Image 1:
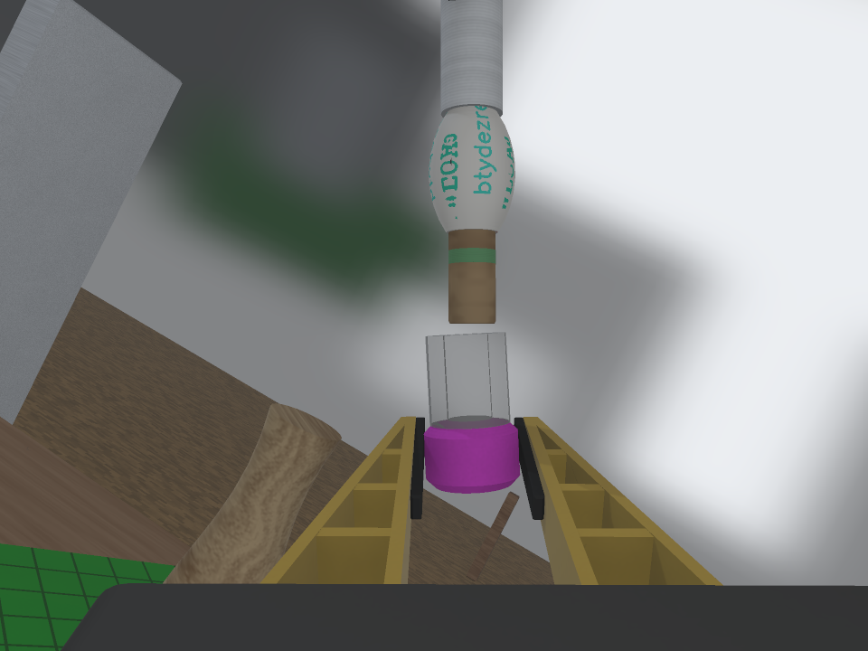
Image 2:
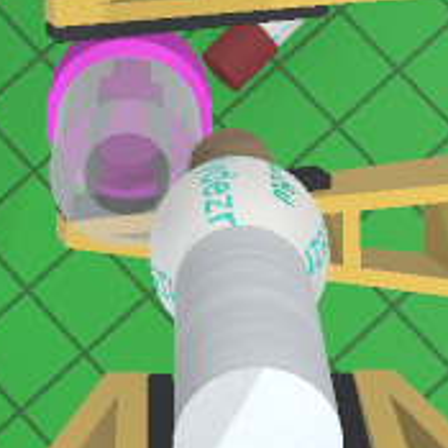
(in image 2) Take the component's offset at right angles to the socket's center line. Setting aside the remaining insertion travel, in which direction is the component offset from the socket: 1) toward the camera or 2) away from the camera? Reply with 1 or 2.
1
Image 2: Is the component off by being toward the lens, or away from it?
Toward the lens, 1.0 mm.
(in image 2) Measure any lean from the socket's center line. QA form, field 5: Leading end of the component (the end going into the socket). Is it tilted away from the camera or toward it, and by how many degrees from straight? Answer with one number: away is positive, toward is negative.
3°
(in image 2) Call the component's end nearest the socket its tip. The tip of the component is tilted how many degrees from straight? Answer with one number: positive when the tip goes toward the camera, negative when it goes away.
-3°
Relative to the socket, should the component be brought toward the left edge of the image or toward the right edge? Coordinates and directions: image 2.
It should be brought toward the left edge.
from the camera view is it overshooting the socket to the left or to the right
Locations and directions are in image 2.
to the right
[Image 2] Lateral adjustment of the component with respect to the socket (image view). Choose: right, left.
Left
